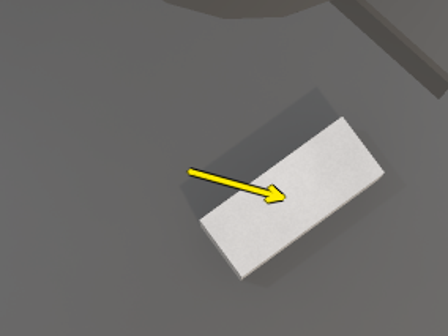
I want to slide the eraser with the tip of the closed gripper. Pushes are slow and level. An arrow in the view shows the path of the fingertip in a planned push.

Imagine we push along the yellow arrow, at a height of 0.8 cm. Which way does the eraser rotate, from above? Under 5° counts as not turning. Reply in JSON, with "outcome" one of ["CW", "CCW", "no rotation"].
{"outcome": "CCW"}
